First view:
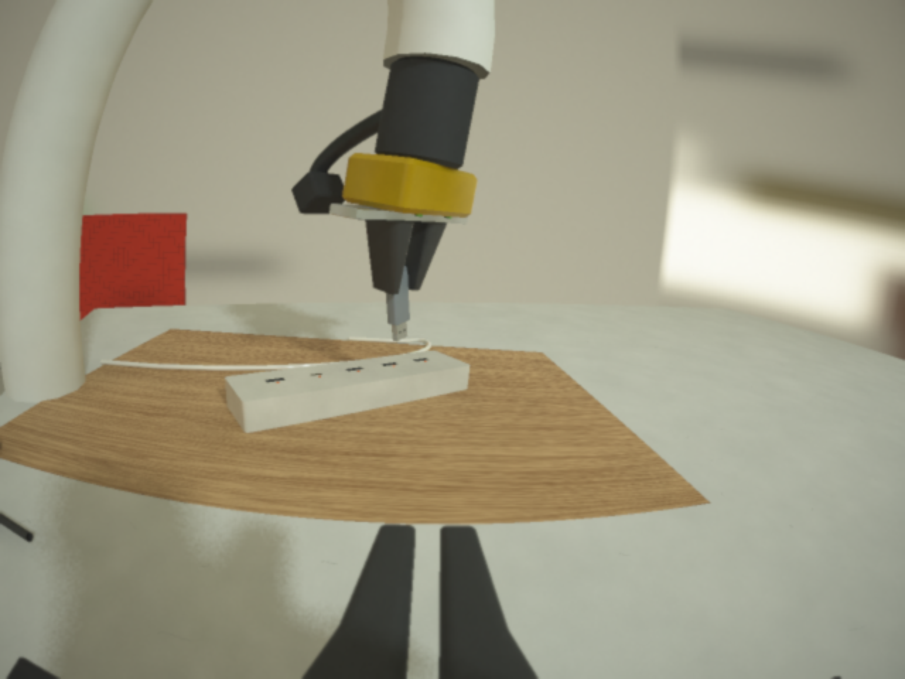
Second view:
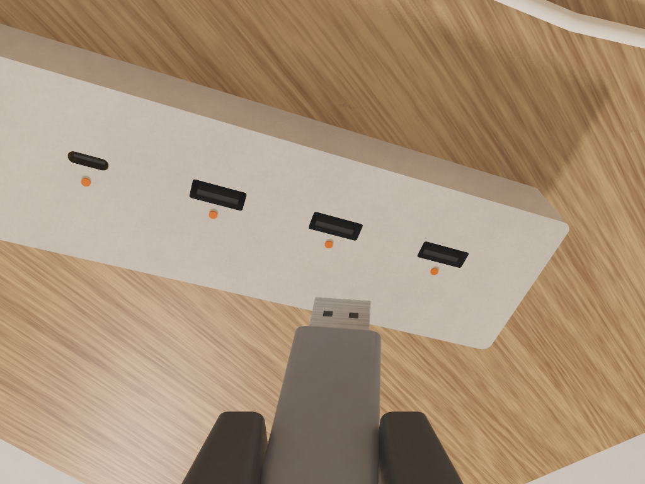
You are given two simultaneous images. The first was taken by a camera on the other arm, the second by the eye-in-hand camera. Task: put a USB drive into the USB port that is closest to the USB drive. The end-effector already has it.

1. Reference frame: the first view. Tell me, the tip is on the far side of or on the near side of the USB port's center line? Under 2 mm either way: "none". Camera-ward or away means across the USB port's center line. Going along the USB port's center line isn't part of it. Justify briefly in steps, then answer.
The first view: tip at (400, 338), USB port at (389, 364)
The second view: tip at (342, 306), USB port at (335, 226)
Let g be the gap along the axis, d the offset away from the first view's camera, and s the offset to the right in the first view
s ≈ 6.5 mm
In the first view it looks 18.3 mm out along the axis: 0.95 g + 0.3 d = 18.3
In the second view it looks -0.6 mm across the axis (right is positive): 0.87 d + 0.5 s = -0.6
Solving: g = 20.7 mm, d = -4.4 mm
Answer: Near side

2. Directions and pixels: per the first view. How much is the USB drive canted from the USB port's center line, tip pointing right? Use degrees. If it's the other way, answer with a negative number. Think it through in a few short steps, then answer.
Tip at (400, 338)
30 mm back along its center line: (397, 296)
If it were straight, that would be at (403, 295)
The difference has a component of 5.9 px left
At about 1.47 px/mm, that's 5.9 / 1.47 = 4.0 mm
Its back end leans asin(4.0 / 30) = 8° that way, so its tip points right
Answer: 8

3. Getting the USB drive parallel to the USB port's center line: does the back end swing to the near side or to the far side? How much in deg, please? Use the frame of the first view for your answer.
5° to the far side

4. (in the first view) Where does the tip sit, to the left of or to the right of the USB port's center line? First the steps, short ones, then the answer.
Tip at (400, 338), USB port at (389, 364)
Gap along the axis ≈ 20.6 mm
Pushed straight in, it lands at (398, 366)
Its miss has a component of 9.1 px right
Scale that way ≈ 1.4 px/mm
Offset = 9.1 / 1.4 = 6.5 mm
Answer: Right

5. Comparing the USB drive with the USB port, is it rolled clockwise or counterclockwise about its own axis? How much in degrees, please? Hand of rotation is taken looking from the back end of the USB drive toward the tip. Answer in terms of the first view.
19° counterclockwise

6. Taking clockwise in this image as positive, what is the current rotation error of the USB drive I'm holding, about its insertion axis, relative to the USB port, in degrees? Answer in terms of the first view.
-19°

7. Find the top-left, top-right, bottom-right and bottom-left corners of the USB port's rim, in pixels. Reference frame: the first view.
(380, 364), (394, 362), (398, 364), (383, 366)

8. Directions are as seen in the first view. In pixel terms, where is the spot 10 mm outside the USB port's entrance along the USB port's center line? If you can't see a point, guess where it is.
(390, 350)

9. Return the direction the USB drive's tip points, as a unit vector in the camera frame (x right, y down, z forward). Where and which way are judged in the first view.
[0.03, 0.94, 0.34]

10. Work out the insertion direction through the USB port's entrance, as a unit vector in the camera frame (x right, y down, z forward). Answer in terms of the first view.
[-0.09, 0.97, 0.24]

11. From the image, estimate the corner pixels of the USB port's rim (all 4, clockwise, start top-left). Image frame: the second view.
(314, 211), (363, 224), (356, 241), (308, 228)

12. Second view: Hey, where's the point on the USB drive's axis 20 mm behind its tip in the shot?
(334, 372)

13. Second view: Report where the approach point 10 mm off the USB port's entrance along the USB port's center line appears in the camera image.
(338, 249)

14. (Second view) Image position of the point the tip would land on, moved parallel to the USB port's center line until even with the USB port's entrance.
(336, 253)
